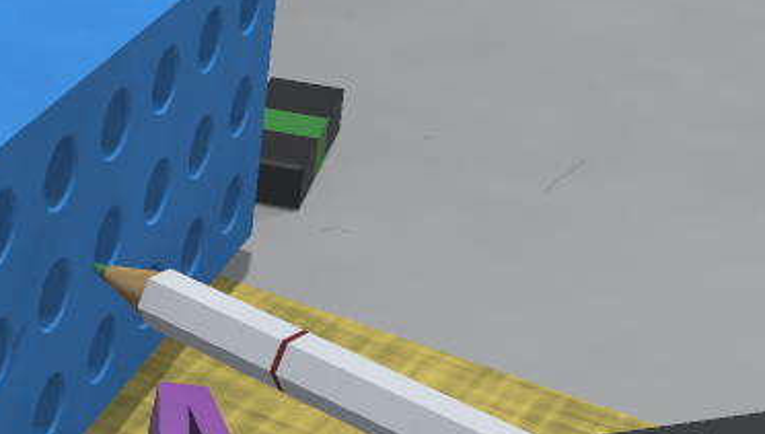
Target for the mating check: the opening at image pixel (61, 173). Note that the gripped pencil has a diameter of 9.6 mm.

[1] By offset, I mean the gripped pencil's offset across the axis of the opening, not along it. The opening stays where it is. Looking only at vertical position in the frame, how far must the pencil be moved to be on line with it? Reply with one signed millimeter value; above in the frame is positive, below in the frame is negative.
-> +13.0 mm
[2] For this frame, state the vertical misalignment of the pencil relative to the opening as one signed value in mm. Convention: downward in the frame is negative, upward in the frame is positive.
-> -13.0 mm
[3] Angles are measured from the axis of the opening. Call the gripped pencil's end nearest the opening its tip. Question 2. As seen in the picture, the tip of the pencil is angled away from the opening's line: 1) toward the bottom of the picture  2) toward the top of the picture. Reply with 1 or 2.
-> 2
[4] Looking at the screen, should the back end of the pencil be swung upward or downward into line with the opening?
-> upward
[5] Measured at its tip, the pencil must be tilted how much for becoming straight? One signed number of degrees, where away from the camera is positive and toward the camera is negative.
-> -20°
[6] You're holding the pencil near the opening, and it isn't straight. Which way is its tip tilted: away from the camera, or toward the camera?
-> away
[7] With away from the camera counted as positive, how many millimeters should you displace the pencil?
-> -7.6 mm
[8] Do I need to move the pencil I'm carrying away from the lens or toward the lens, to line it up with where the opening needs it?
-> I need to move it toward the lens.
